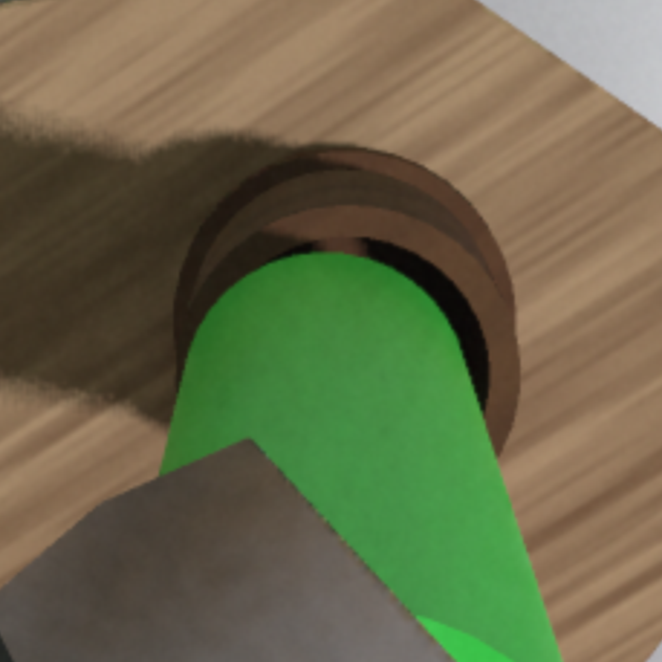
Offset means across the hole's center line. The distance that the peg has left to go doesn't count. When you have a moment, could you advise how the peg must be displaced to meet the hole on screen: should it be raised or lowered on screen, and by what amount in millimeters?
Raised, 1.0 mm
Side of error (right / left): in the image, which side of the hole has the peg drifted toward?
Left
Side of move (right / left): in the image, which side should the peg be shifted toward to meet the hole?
Right
